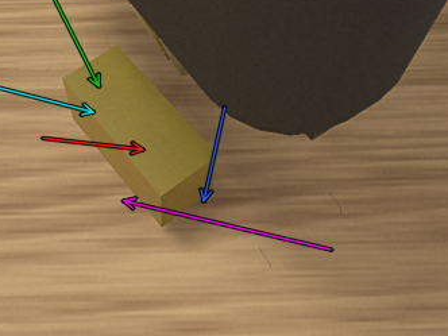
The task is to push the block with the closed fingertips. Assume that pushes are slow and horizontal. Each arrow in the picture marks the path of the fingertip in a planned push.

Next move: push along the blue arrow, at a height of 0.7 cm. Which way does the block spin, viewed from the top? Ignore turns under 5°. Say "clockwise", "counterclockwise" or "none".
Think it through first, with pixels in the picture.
The push goes from (224, 106) to (203, 200).
In the picture, it goes mostly down.
The center of mass is at (138, 135). Projected to the push's height, it's at (139, 143).
The push's line passes right of the center of mass.
Pushing down, right of the center of mass, turns it clockwise.
Answer: clockwise
